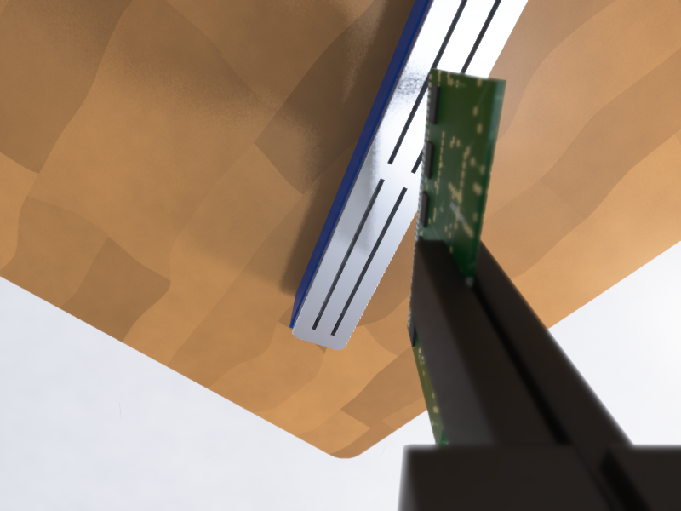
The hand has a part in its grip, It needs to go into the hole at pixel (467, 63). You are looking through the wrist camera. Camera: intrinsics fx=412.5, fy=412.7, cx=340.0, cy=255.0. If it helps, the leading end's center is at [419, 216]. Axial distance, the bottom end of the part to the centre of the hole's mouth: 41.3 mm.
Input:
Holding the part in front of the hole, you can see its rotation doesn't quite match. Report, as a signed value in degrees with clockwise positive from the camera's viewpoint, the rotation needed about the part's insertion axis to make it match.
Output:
+21 degrees
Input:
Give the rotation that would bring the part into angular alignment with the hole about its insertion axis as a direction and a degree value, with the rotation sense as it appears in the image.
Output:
clockwise 21 deg
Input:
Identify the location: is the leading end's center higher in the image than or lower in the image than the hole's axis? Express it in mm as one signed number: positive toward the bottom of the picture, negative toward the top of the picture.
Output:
40
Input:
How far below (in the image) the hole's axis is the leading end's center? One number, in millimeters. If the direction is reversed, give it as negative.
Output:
40
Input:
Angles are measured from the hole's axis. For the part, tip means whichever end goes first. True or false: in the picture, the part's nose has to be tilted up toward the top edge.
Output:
True
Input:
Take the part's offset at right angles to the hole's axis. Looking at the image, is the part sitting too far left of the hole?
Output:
Yes
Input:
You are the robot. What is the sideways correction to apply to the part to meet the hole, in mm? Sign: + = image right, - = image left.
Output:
+19 mm
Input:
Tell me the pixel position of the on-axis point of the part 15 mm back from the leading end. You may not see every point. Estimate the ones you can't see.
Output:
[428, 235]
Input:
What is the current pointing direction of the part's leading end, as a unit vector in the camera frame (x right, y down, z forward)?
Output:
[0.00, -0.44, 0.90]
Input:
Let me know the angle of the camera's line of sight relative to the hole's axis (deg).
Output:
15 degrees
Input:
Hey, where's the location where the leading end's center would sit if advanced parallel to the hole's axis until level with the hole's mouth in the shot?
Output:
[404, 172]
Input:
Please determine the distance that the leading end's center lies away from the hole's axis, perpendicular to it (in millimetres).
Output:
45 mm
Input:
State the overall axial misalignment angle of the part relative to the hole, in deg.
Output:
5 degrees
